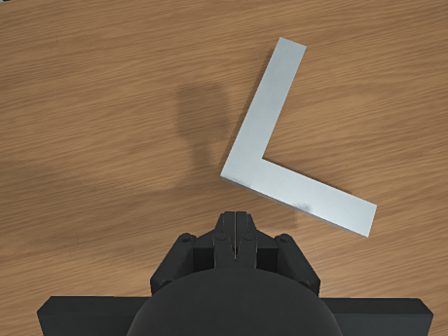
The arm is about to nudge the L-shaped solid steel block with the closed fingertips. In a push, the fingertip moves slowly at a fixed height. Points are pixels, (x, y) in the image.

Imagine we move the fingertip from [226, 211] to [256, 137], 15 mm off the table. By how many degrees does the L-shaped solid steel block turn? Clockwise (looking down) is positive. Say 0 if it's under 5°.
19
